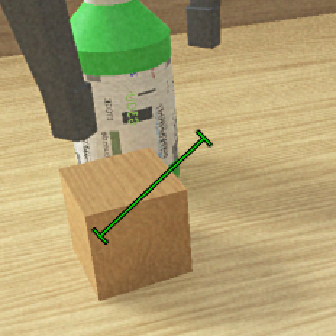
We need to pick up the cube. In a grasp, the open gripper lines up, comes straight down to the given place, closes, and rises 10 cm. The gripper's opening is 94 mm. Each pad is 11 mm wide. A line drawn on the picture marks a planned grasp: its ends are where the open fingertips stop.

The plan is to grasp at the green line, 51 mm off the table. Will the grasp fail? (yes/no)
yes
